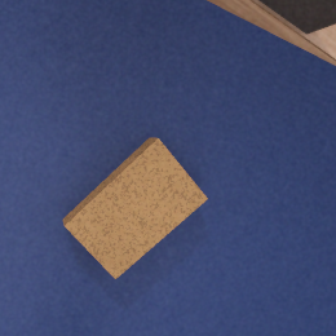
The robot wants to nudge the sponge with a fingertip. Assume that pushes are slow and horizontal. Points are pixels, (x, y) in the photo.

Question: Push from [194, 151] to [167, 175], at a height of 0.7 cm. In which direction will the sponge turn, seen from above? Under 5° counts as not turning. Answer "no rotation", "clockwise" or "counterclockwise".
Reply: no rotation
